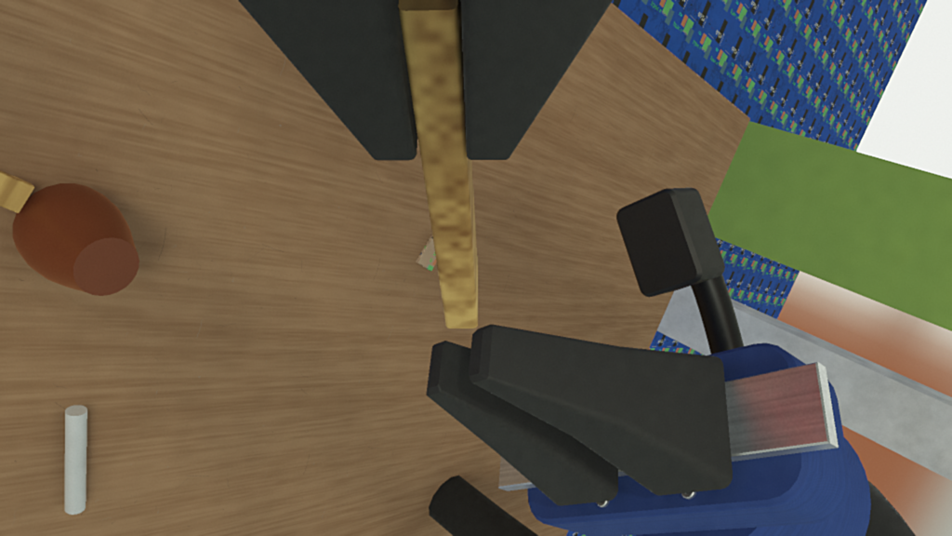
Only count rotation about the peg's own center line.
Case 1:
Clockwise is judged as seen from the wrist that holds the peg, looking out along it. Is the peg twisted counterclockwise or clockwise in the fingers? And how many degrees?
0°
